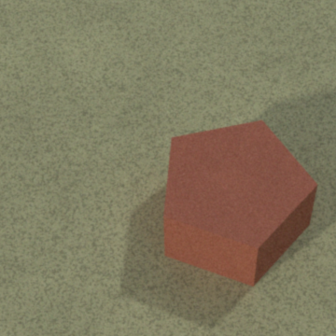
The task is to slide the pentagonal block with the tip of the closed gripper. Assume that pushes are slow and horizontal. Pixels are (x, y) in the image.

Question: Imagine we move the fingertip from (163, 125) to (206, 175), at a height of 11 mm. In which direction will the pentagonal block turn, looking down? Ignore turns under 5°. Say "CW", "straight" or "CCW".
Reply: straight
